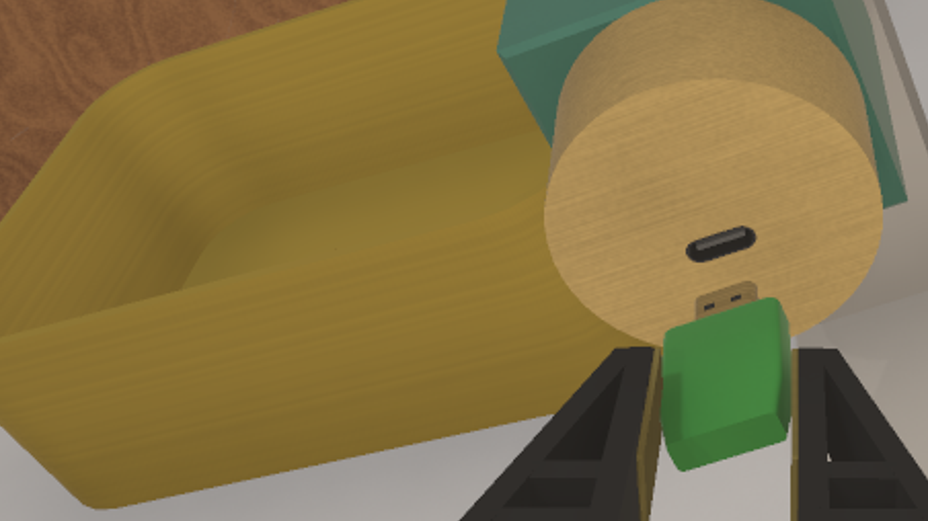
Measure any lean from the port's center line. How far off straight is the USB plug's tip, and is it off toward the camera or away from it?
5°, away from the camera
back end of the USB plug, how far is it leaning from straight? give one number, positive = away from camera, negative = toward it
-5°
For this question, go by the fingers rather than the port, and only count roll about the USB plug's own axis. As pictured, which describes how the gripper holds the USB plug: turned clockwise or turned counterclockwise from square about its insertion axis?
It's held turned counterclockwise from square.
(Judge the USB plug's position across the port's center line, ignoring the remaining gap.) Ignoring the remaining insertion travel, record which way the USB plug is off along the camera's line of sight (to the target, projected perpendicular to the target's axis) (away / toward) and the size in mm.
Away, 2.4 mm
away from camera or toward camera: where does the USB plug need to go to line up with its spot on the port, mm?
toward camera, 2.4 mm
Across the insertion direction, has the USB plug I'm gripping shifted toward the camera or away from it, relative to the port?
It has shifted away from the camera.
